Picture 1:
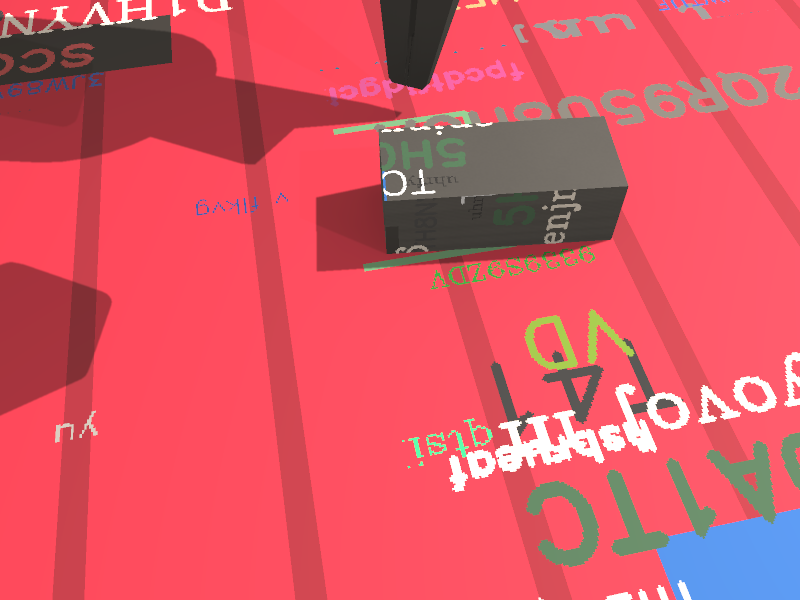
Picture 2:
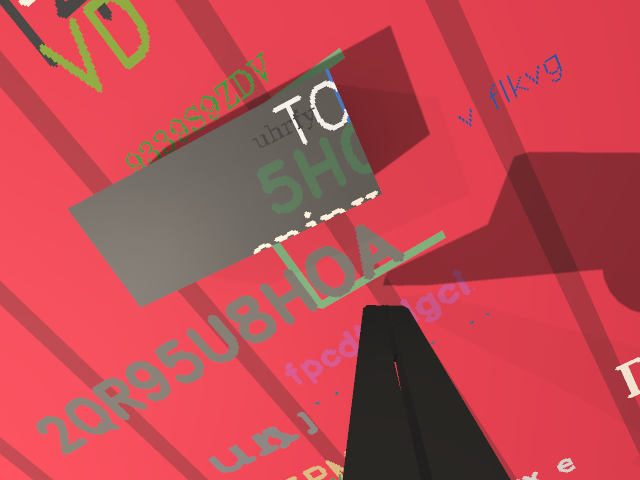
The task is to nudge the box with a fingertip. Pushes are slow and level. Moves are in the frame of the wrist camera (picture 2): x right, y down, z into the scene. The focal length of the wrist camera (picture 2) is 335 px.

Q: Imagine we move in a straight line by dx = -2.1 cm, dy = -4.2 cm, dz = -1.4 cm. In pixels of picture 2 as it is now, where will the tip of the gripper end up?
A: (314, 165)

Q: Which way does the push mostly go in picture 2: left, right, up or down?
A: up

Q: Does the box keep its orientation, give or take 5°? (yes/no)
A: no

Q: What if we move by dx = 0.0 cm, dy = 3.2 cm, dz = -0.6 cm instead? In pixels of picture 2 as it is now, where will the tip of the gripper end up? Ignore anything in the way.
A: (387, 420)

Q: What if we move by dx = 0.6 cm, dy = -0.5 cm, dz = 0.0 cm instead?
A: (403, 292)

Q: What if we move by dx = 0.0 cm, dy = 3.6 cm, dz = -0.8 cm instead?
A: (389, 440)

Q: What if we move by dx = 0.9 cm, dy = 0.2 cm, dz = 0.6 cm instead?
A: (406, 312)
